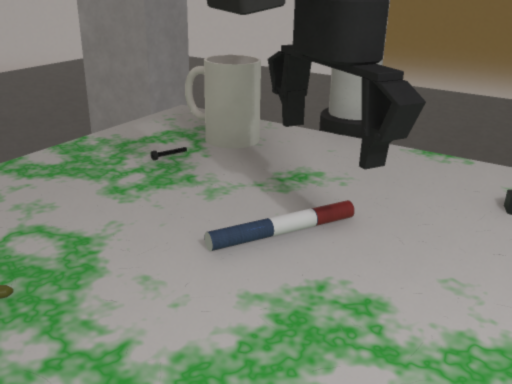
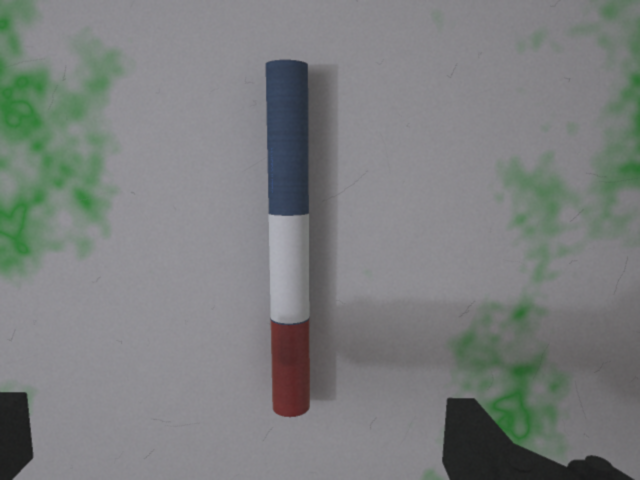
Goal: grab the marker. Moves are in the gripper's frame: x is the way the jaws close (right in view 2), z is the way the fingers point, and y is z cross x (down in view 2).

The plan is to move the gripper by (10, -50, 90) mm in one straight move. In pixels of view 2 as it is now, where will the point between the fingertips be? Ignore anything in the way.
(294, 202)

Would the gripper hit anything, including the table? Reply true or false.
true
